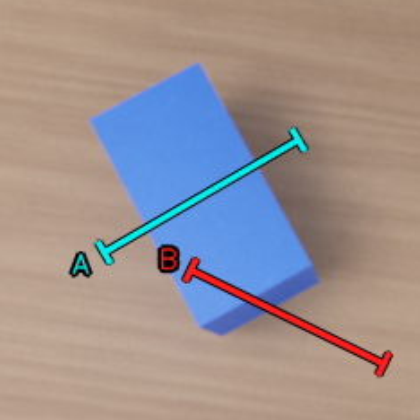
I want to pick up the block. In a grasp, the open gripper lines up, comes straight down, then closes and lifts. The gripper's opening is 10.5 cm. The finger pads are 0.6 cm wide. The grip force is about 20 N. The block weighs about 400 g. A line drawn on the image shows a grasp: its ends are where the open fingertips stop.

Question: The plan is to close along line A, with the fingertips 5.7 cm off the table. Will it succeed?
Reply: Yes
